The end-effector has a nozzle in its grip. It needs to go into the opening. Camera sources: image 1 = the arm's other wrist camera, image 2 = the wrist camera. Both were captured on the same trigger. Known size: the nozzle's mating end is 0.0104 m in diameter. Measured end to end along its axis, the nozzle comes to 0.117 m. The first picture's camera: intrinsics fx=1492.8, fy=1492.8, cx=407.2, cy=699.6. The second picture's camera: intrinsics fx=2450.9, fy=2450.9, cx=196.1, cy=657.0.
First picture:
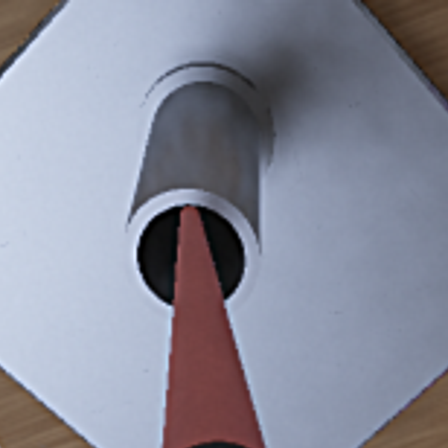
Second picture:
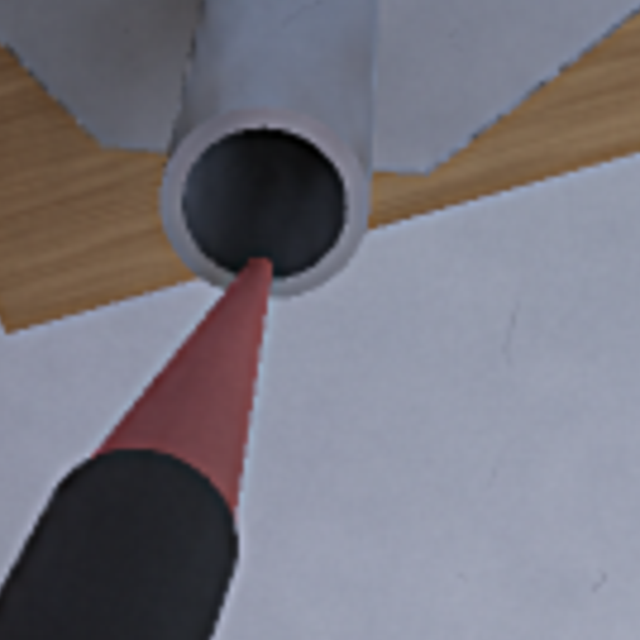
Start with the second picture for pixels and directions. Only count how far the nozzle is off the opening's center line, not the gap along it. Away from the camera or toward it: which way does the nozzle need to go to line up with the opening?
toward
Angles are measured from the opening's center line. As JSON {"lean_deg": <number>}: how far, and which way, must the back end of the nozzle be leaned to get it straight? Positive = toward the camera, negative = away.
{"lean_deg": -9.3}
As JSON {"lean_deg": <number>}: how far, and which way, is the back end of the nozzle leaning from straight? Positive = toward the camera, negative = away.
{"lean_deg": 9.3}
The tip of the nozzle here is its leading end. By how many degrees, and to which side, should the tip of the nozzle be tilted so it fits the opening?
5.1° to the left
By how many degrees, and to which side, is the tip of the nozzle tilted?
5.1° to the right
